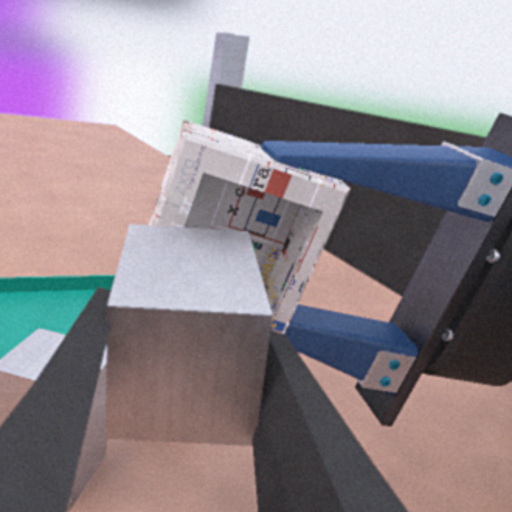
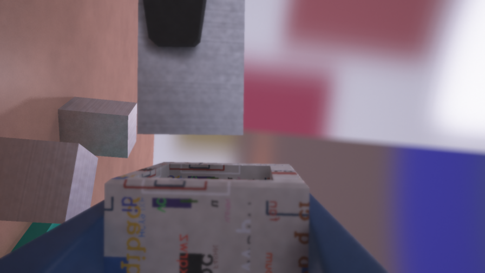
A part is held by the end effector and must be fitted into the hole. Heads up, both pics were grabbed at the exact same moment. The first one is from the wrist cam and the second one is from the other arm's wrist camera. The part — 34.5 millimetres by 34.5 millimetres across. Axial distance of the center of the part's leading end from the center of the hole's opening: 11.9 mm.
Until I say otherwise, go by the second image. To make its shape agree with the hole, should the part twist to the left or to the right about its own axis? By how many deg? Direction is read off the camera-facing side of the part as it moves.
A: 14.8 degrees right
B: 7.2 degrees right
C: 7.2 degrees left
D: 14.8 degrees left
D
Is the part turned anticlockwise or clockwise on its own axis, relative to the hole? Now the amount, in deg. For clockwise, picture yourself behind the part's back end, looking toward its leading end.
anticlockwise, 14.8 degrees
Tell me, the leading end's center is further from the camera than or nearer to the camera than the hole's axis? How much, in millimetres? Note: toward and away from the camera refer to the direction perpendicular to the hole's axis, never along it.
further, 16.8 mm
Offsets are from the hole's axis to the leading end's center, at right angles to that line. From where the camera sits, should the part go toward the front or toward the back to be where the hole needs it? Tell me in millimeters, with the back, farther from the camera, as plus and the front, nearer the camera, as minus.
-16.8 mm
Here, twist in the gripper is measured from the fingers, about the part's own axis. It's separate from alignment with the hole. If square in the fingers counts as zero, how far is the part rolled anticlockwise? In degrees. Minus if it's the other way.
12.2
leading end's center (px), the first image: [185, 281]
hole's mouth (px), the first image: [241, 248]
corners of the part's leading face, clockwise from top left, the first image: [129, 224], [248, 231], [236, 334], [126, 328]
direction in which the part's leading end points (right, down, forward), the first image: [0.00, -0.36, 0.93]
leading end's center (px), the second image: [188, 134]
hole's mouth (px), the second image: [212, 170]
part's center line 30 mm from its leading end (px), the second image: [189, 53]
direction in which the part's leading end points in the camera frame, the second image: [-0.01, 1.00, 0.02]
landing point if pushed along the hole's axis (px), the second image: [188, 165]
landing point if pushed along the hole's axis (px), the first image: [185, 265]
